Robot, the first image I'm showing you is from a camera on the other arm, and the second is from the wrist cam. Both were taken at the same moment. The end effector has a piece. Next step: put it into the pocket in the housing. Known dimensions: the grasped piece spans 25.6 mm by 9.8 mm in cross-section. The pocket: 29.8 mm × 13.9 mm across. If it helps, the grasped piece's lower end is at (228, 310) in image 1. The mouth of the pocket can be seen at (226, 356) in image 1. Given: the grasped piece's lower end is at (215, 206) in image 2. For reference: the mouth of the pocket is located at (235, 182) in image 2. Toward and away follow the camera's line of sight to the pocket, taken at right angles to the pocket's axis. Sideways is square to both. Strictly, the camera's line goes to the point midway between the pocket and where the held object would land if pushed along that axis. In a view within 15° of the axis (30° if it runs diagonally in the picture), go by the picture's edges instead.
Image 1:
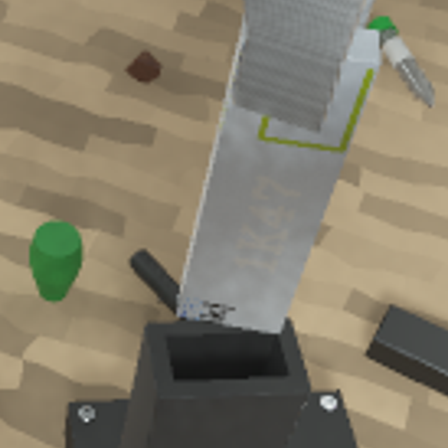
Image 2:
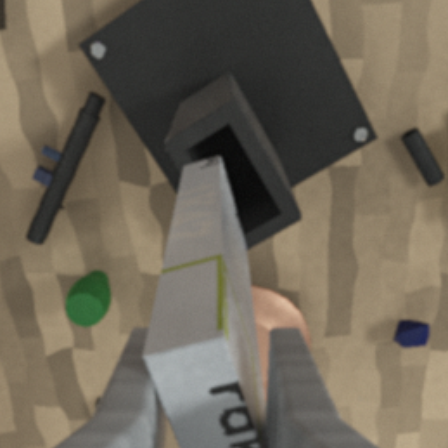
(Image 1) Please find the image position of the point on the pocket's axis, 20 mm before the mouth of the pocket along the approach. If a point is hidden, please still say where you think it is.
(240, 310)
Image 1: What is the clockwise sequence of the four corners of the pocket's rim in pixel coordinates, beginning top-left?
(164, 335), (277, 331), (290, 376), (173, 381)
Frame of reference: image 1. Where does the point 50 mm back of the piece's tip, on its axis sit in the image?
(268, 177)
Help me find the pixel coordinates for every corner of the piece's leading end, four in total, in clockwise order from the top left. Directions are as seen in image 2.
(183, 165), (220, 155), (246, 245), (211, 254)
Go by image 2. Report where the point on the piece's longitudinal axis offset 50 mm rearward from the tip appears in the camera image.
(215, 290)
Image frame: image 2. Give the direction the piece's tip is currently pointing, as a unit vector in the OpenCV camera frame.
[0.00, -0.43, 0.90]
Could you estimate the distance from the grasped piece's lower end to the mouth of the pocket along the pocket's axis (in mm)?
11.3 mm
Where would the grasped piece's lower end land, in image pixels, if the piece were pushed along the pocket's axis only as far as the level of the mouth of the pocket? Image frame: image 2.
(216, 194)
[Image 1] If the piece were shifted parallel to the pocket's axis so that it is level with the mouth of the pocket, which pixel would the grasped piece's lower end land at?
(221, 335)
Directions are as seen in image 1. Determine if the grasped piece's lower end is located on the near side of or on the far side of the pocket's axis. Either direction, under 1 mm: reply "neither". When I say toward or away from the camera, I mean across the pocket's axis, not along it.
Far side
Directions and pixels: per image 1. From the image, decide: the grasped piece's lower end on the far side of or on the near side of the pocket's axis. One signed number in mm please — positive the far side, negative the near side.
5.7
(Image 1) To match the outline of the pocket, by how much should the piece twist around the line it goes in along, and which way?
Anticlockwise, 15°.
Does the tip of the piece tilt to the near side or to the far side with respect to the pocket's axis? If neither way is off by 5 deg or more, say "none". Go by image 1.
none
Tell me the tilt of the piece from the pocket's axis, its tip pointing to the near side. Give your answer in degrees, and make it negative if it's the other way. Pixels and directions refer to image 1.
0
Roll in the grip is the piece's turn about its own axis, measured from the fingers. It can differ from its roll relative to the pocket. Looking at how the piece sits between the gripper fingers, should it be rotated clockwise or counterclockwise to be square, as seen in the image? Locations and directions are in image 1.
Clockwise
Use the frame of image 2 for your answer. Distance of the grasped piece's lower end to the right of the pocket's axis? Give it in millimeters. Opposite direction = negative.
-5.5
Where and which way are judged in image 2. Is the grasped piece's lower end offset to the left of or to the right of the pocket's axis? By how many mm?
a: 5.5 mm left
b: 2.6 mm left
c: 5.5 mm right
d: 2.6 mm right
a
